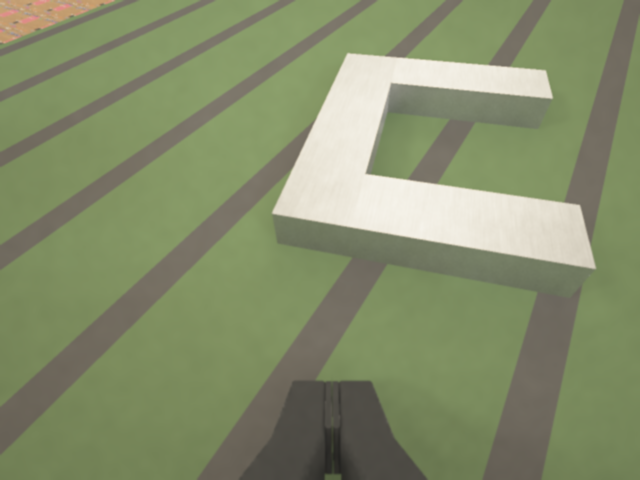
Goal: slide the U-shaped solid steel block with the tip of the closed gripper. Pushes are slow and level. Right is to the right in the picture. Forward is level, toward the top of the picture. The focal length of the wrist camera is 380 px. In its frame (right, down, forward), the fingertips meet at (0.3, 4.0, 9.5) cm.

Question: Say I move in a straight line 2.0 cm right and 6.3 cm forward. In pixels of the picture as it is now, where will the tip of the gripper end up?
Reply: (383, 217)

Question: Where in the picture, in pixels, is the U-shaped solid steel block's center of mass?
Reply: (408, 141)

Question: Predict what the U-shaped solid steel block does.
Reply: It slides along with almost no turn.
